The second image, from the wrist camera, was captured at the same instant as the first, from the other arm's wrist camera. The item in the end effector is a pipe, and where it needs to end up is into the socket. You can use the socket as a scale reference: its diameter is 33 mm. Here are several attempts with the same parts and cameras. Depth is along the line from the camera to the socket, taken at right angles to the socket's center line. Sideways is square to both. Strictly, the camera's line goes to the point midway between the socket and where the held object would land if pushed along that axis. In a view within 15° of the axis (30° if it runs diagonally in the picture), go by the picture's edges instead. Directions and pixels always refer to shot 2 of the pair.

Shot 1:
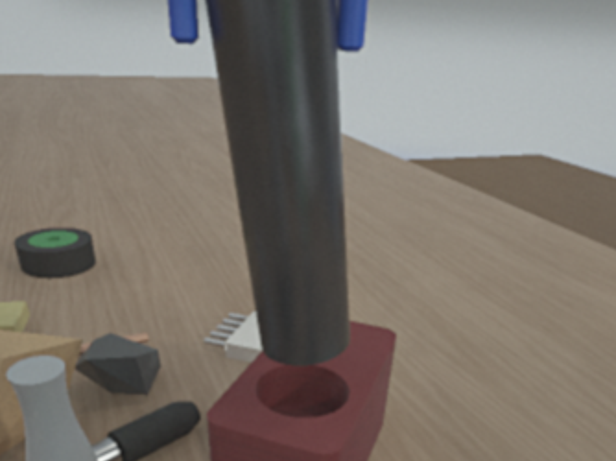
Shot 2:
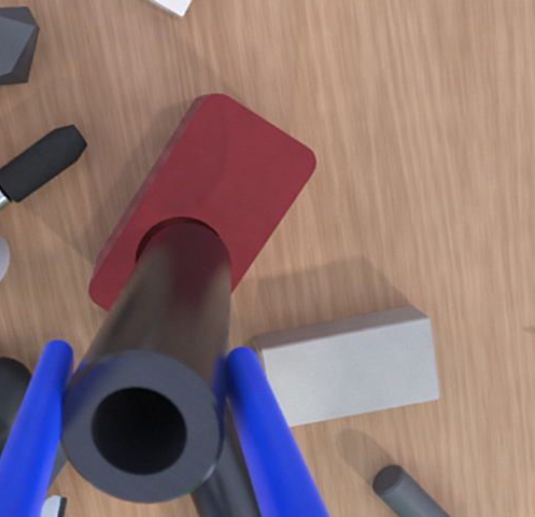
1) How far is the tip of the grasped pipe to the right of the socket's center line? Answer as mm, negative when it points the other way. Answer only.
+1

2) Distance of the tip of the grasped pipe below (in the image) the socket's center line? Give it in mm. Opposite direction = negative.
-2
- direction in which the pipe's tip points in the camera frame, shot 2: [0.16, -0.25, 0.96]
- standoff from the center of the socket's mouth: 18 mm

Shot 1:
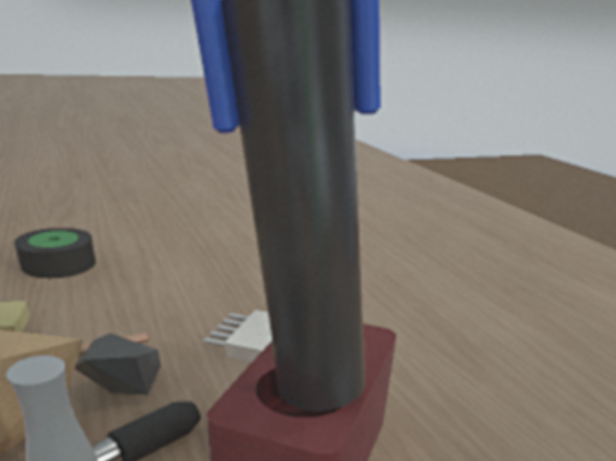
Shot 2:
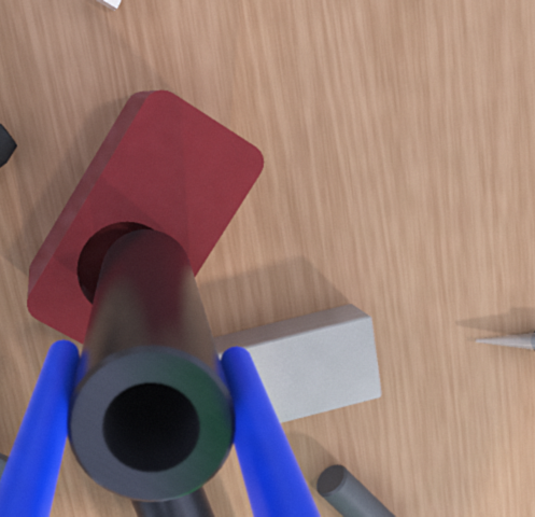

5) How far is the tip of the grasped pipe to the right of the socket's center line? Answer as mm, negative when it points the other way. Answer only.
+5

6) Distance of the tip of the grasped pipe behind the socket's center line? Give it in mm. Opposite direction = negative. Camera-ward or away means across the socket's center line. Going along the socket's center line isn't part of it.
+4
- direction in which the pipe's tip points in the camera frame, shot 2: [0.02, -0.22, 0.98]
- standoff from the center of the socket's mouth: 2 mm
